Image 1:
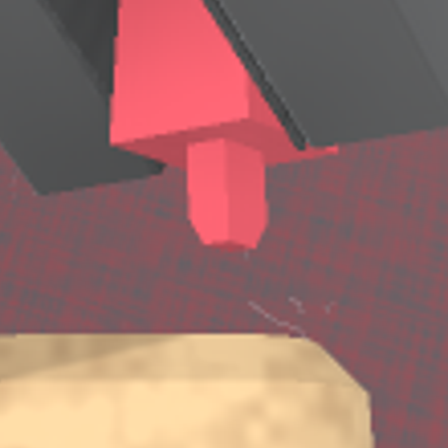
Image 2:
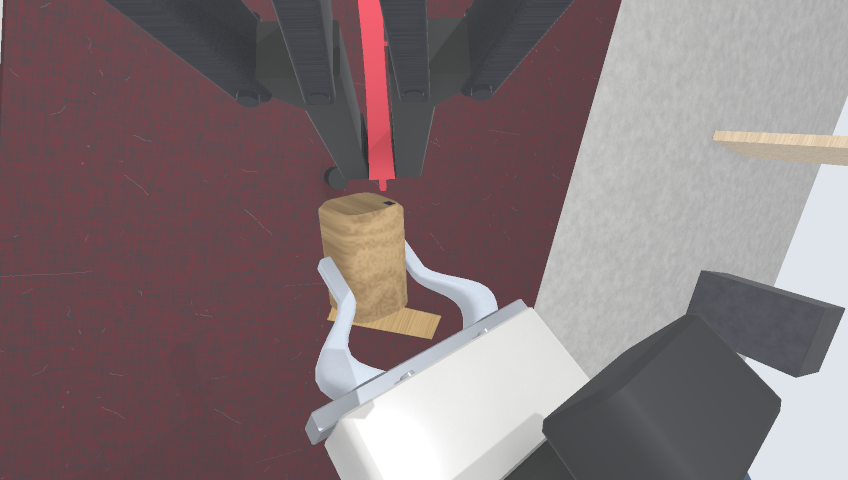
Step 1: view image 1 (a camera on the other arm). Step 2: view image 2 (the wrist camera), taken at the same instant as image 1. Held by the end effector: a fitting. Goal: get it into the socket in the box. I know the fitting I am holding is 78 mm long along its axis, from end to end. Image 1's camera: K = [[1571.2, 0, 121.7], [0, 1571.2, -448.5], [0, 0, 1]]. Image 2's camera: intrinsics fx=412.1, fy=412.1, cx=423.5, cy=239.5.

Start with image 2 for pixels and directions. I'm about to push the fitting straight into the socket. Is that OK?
No. Roll the fitting 36 degrees anticlockwise, as seen from its tail end. Shift the fitting 1.8 mm to the right and 0.6 mm toward the viewer. Then guide it straight in.
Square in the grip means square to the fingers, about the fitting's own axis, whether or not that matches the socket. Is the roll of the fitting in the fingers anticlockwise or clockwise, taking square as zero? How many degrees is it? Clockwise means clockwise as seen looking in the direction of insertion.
0 degrees
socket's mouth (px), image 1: (257, 344)
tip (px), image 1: (229, 246)
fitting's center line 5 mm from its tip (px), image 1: (225, 150)
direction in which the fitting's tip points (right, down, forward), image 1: [0.01, 0.83, -0.56]
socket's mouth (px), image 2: (389, 203)
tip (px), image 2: (383, 190)
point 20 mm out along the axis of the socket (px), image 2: (385, 148)
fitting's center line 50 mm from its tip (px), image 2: (373, 38)
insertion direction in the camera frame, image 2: [0.02, 0.92, 0.38]
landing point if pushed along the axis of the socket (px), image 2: (384, 202)
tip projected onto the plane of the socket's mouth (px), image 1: (233, 348)
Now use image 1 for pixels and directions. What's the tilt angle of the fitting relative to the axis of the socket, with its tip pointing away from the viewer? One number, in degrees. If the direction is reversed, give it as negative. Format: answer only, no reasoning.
0
